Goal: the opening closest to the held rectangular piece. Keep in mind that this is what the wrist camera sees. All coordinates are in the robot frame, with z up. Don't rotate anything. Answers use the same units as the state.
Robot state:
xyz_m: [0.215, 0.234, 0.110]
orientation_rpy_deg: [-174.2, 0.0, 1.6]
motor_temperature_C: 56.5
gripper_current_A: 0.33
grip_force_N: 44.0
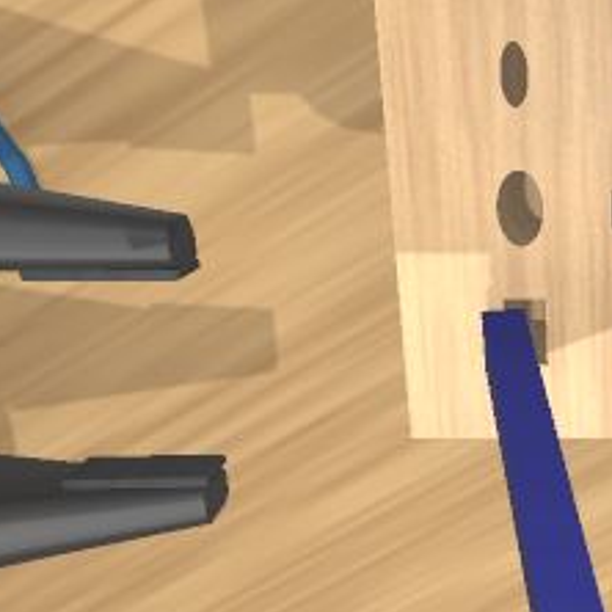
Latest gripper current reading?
0.33 A
